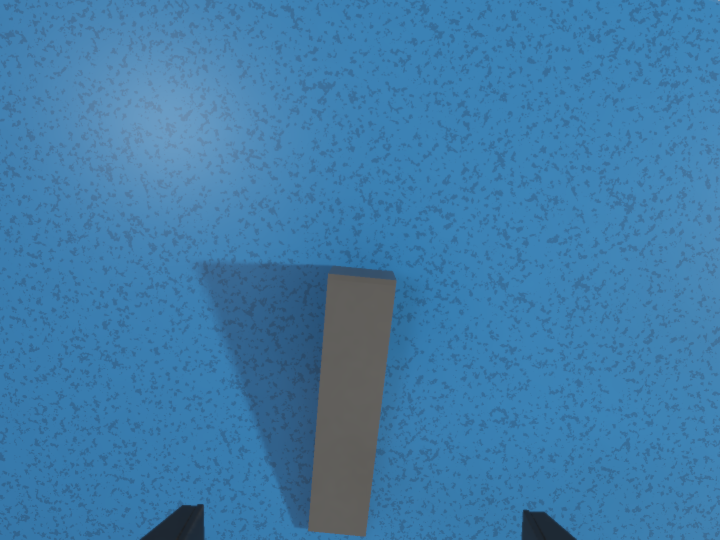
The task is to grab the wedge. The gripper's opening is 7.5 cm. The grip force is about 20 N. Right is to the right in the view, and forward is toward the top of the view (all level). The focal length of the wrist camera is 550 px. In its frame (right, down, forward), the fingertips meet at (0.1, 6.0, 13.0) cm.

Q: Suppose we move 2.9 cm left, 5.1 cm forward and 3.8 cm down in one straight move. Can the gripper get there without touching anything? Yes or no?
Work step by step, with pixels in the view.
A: Path of the gripper's tip: (362, 525) to (265, 286)
Height above the table: 9.2 cm to 5.5 cm
Nothing is in the way.
Answer: Yes

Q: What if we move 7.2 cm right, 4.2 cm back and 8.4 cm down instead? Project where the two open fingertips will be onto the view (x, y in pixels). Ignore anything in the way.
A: (452, 501) and (642, 505)

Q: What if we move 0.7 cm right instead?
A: (235, 522) and (552, 528)

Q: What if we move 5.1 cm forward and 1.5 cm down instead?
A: (215, 300) and (511, 304)
